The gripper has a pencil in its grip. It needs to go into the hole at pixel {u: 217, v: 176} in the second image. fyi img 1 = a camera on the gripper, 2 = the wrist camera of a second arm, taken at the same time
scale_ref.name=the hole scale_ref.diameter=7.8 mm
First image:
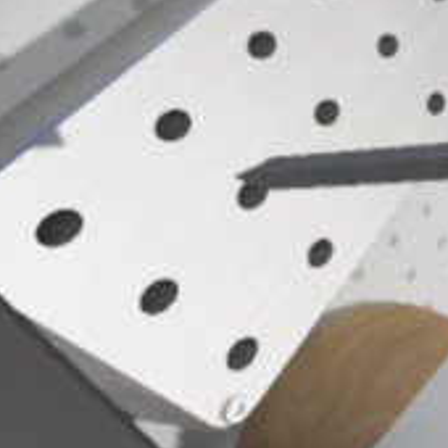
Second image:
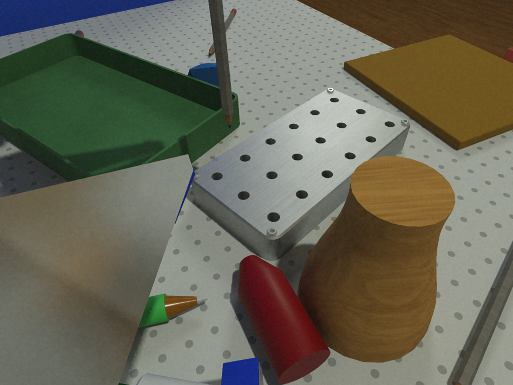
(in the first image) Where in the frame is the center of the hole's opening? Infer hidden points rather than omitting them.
[59, 228]

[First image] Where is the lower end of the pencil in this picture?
[235, 176]

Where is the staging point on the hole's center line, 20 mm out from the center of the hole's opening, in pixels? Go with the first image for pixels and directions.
[123, 229]

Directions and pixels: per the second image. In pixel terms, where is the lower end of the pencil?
[229, 128]

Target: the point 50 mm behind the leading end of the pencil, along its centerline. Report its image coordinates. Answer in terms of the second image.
[220, 48]

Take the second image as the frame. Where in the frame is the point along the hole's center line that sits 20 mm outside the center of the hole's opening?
[213, 153]

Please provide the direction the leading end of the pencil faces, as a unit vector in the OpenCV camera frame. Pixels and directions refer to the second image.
[0.05, 0.73, 0.69]

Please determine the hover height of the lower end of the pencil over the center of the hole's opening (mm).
33.6 mm

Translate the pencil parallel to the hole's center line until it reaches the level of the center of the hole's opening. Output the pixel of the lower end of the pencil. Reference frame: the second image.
[233, 168]

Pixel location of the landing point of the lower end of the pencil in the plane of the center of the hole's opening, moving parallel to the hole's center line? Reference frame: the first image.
[129, 178]

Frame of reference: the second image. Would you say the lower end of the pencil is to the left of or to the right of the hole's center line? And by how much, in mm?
Right, 12.1 mm

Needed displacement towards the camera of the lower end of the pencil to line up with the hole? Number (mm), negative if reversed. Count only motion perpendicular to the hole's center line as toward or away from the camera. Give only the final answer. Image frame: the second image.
6.4

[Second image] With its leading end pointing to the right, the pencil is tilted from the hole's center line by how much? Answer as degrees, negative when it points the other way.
1

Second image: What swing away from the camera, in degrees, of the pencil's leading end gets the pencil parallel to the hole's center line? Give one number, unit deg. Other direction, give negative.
2

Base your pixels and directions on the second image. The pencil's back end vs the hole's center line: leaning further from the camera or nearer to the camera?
Further

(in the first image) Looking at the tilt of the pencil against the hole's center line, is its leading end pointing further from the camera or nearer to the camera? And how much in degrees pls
Further, 1 degree

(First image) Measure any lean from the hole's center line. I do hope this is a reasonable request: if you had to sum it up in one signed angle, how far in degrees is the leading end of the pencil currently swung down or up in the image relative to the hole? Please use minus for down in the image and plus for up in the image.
-2°

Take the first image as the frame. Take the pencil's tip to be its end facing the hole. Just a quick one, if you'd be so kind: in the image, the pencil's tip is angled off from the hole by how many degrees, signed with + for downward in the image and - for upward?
+2°

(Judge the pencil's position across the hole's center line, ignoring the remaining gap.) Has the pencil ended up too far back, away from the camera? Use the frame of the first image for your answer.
Yes
